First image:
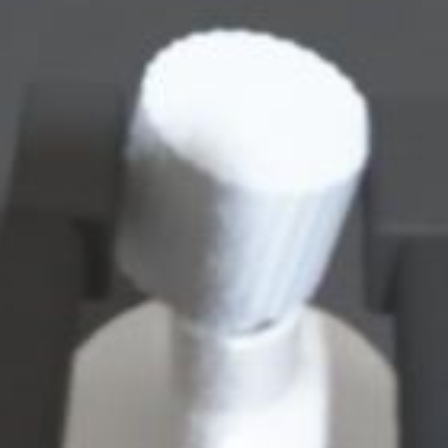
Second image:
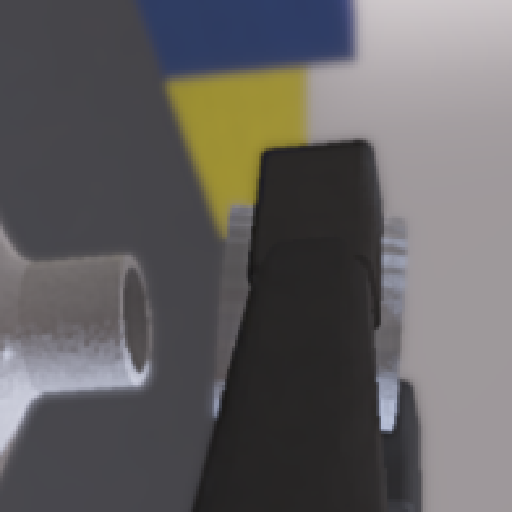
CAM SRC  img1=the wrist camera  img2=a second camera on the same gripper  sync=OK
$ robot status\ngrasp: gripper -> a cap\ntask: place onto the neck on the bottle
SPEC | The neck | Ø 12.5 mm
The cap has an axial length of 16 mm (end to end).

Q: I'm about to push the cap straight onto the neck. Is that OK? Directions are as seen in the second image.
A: No. Tilt the cap's rear end 9 degrees toward the top of the picture and 8 degrees nearer to the camera, pivoting on its leading end. Move the cap 2.9 mm further from the camera. Then push it straight on.
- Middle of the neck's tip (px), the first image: (235, 294)
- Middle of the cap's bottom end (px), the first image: (215, 240)
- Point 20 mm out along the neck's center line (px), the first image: (242, 133)
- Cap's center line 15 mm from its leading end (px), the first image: (255, 118)
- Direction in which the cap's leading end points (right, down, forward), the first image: [-0.22, 0.75, 0.62]
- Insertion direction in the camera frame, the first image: [-0.01, 0.78, 0.63]
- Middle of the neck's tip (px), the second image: (136, 319)
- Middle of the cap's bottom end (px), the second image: (223, 310)
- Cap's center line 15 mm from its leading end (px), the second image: (386, 322)
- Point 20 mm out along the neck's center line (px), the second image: (346, 302)
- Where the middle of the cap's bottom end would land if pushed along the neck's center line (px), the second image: (129, 318)
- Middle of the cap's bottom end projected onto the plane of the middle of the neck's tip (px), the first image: (212, 309)
